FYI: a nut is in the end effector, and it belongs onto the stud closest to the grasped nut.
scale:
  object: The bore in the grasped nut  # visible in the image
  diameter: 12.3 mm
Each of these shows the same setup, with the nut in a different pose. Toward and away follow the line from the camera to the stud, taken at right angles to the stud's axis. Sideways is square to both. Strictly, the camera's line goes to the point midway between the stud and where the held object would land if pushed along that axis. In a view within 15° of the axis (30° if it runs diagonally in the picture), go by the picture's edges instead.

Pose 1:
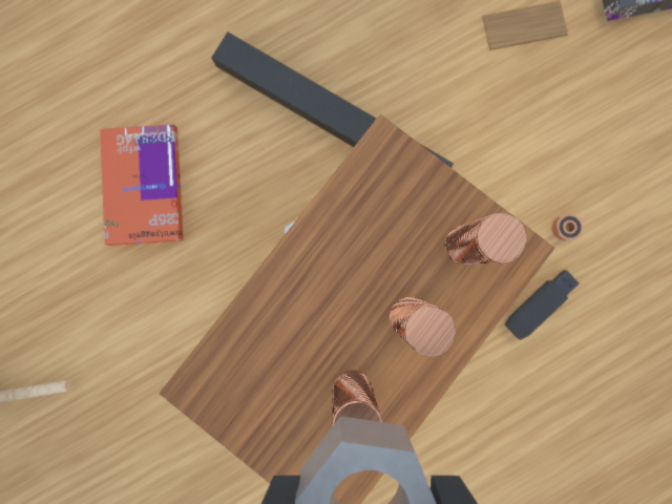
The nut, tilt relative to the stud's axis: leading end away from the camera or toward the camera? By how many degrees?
0 degrees
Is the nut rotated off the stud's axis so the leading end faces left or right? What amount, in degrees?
0 degrees
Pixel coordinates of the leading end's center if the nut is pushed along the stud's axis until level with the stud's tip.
(357, 427)
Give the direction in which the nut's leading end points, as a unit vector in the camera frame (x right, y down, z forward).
[0.00, 0.05, 1.00]
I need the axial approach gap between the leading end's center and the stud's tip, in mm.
21 mm

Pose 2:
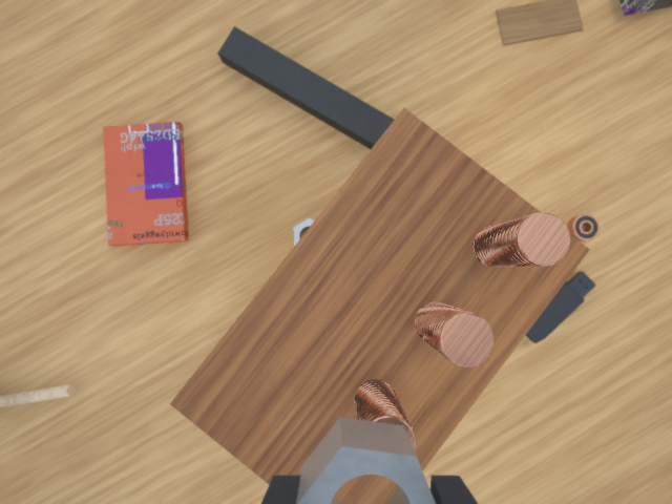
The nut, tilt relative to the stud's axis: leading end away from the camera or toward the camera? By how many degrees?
toward, 3 degrees
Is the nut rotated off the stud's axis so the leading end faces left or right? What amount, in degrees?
0 degrees
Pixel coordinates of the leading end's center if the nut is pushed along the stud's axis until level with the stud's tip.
(358, 439)
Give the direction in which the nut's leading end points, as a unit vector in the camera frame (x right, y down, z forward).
[-0.02, -0.01, 1.00]
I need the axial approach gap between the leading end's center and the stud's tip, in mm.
14 mm

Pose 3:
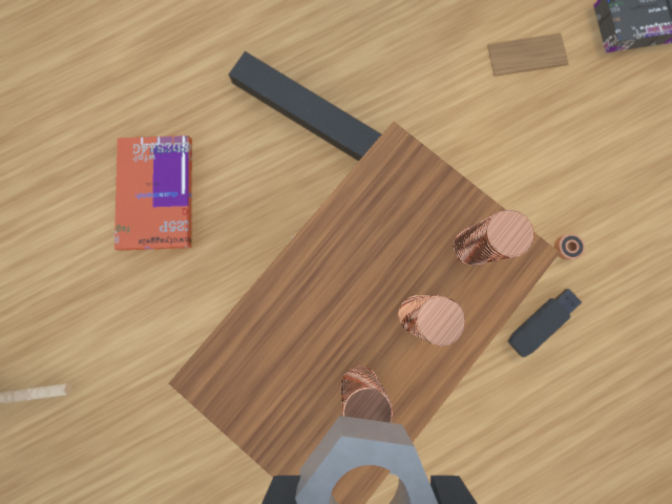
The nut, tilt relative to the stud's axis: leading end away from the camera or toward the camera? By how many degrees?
0 degrees
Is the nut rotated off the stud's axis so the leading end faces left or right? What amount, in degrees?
left, 1 degree
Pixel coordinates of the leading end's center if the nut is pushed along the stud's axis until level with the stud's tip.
(356, 432)
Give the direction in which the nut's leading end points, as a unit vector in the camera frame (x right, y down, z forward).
[-0.02, 0.12, 0.99]
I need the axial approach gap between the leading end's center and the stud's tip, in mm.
22 mm

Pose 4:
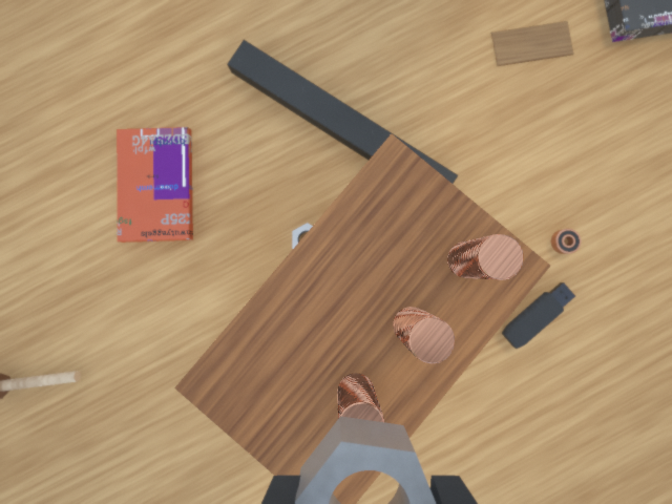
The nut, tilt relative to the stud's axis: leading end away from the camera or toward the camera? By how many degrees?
0 degrees
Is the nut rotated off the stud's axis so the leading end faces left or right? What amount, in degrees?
0 degrees
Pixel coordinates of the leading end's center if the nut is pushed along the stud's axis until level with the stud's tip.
(355, 414)
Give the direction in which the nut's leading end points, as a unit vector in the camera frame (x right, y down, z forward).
[0.00, 0.05, 1.00]
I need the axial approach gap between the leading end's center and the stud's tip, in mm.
29 mm

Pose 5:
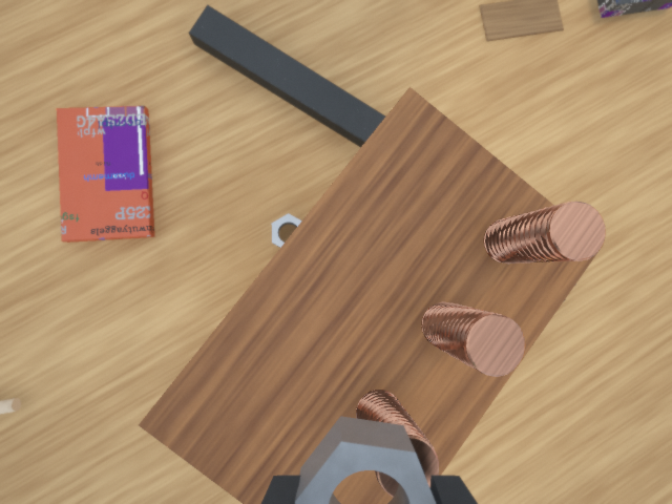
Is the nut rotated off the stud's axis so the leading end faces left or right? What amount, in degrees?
right, 5 degrees
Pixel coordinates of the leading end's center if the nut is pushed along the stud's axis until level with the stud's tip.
(362, 470)
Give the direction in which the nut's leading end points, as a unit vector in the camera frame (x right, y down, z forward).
[0.00, 0.05, 1.00]
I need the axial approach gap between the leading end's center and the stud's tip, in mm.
2 mm

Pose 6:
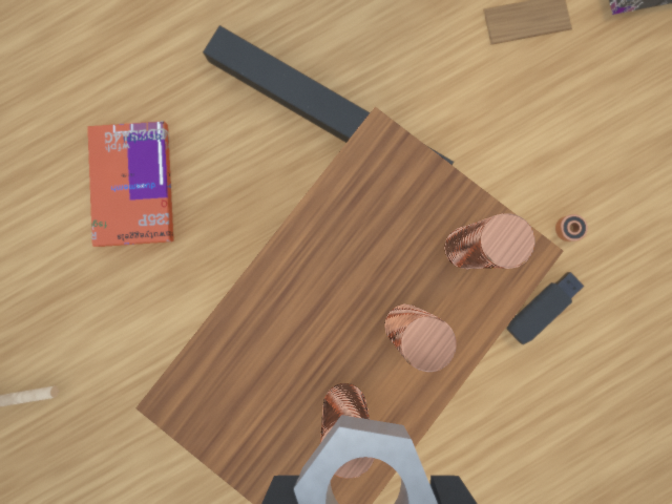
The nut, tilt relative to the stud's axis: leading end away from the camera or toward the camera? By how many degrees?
away, 11 degrees
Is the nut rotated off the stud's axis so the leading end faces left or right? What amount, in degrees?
right, 2 degrees
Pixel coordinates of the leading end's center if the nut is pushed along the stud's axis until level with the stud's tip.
(360, 446)
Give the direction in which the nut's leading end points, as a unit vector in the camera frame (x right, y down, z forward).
[0.05, 0.22, 0.97]
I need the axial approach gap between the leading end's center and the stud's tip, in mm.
12 mm
